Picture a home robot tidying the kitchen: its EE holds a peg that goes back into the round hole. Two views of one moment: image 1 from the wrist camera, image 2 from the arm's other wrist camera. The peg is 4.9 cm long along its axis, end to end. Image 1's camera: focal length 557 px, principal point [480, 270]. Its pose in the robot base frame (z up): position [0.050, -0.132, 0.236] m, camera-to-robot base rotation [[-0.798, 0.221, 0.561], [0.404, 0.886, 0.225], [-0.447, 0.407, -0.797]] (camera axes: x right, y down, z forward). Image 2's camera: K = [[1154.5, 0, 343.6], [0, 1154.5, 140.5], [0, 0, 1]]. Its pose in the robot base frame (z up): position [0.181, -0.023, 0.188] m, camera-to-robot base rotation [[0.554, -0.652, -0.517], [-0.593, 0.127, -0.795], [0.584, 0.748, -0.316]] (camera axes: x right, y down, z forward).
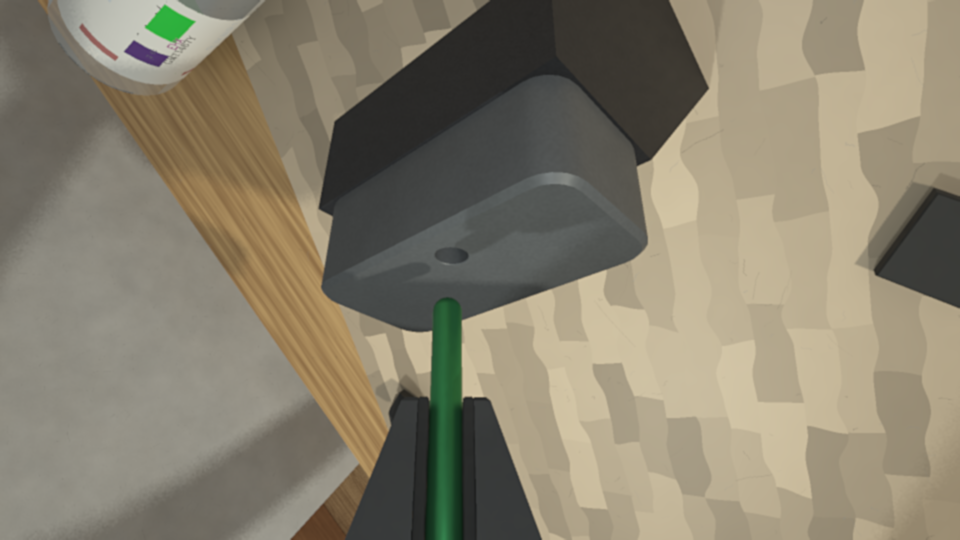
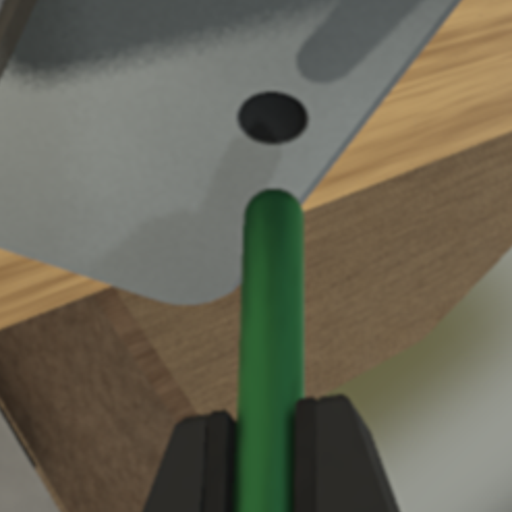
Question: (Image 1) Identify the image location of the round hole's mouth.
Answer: [451, 256]
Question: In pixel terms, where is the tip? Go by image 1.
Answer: [447, 299]
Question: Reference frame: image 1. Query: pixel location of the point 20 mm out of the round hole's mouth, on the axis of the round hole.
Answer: [447, 347]
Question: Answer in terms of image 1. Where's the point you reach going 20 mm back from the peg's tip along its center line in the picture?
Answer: [446, 393]
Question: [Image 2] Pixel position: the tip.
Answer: [274, 193]
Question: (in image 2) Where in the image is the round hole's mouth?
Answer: [272, 118]
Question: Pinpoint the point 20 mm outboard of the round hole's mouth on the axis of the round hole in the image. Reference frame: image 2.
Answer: [264, 271]
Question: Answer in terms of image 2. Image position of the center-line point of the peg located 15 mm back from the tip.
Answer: [271, 336]
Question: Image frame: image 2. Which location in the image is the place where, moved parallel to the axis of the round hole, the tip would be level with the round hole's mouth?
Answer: [278, 120]
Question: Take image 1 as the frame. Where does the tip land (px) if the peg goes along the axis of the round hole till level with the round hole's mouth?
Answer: [449, 255]
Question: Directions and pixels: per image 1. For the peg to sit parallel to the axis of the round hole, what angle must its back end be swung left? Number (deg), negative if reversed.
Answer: 1
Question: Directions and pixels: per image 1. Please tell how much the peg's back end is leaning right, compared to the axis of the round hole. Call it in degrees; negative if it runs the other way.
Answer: 1
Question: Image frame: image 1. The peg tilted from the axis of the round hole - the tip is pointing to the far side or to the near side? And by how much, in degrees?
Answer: 9 degrees to the far side
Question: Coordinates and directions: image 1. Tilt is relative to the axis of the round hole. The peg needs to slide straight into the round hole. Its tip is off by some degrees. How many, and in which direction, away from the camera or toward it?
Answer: 9 degrees, away from the camera.
